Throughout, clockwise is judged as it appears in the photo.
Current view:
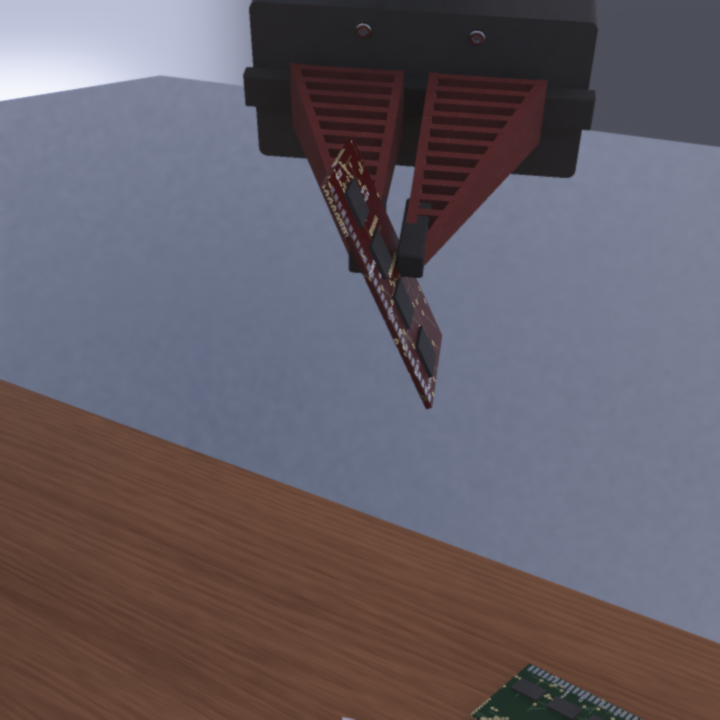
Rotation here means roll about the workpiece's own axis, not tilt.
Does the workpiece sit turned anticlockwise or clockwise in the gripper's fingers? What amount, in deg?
27.2° anticlockwise
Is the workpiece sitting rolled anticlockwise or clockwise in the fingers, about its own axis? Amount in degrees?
27.2° anticlockwise
